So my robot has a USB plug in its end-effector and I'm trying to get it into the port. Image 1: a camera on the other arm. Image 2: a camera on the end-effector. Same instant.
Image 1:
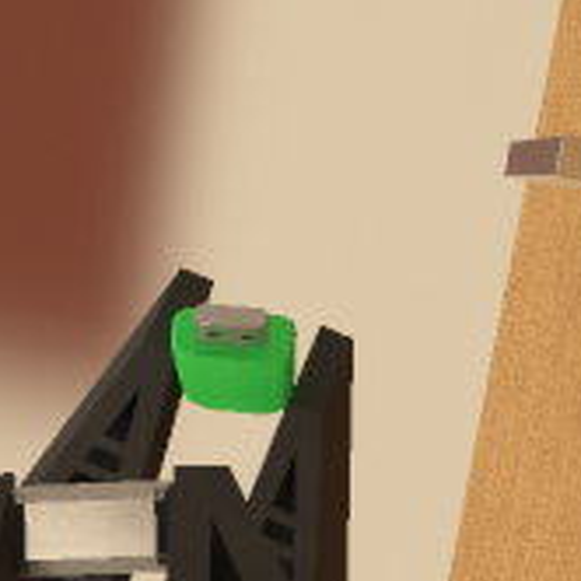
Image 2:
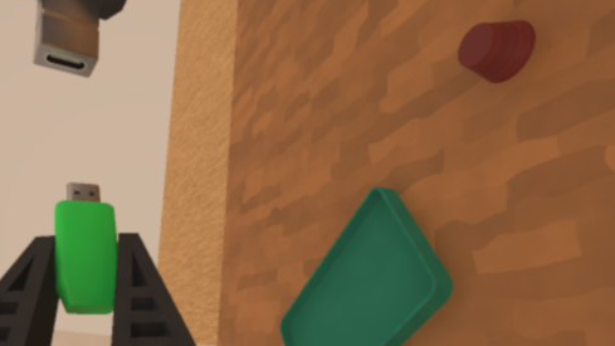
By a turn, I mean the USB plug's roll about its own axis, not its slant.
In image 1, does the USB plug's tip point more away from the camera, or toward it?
Toward
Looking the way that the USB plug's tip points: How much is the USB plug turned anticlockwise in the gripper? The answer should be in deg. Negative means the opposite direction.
-16.6
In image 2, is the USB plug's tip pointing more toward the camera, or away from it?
Away
